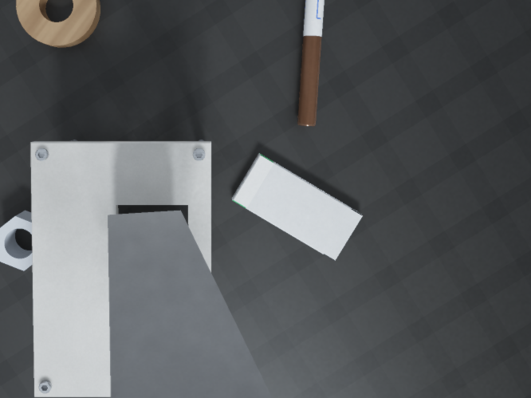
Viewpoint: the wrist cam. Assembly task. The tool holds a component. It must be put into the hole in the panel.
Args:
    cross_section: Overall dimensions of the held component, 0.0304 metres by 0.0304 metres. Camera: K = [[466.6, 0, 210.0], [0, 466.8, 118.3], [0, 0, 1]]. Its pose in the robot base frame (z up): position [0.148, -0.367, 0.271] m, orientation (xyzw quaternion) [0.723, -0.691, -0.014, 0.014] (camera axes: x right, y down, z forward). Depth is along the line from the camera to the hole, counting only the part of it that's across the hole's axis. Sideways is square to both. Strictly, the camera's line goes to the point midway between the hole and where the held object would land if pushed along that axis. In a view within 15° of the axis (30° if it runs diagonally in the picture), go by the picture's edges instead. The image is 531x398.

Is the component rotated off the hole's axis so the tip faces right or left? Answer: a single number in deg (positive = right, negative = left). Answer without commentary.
-14
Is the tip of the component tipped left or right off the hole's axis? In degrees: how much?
14 deg left
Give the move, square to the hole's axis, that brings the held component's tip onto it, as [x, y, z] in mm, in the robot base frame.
[-1.0, -1.5, 0.0]
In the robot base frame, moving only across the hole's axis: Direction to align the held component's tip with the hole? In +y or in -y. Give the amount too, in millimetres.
1.5 mm -y
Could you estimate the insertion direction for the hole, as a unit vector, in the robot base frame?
[0.00, 0.00, -1.00]
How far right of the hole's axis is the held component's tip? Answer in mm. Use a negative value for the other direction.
-1.8
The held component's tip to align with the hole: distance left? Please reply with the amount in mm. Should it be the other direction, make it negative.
-1.8
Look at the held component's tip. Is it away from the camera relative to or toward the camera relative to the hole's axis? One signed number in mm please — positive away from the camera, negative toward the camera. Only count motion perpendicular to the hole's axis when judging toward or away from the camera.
-0.4
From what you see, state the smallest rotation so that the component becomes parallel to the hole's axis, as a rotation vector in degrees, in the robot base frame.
[-13, 5, 0]
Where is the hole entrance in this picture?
(152,240)
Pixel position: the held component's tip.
(145,247)
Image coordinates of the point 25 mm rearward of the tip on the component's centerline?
(150,273)
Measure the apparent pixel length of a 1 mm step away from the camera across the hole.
2.2
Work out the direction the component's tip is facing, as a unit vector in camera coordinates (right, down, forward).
[-0.22, -0.13, 0.97]
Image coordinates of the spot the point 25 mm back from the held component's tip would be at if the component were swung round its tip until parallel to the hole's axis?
(135,268)
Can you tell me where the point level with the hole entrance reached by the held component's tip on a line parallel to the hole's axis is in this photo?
(149,238)
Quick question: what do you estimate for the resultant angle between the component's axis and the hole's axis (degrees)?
14
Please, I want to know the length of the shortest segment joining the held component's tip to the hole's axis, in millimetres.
1.8
